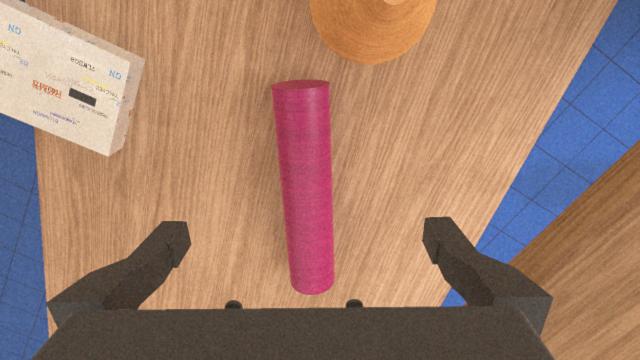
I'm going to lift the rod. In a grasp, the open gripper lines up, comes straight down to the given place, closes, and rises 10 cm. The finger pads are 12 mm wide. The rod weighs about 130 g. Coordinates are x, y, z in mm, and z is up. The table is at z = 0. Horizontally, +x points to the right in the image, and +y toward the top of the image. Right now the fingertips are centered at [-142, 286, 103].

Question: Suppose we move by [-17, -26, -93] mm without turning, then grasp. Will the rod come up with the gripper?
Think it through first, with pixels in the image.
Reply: Open fingertips: [218, 191] and [361, 188]
Their height above the table: 10 mm
Way in: clear.
The fingers overlap it by 26 mm from their tips.
Width at the pads: 35 mm
Once gripped, the pads press on it head-on.
Weight: about 130 g
Center of mass: [307, 194], 1 mm horizontally from the middle of where it's gripped
The pads can hold that.
Answer: Yes.
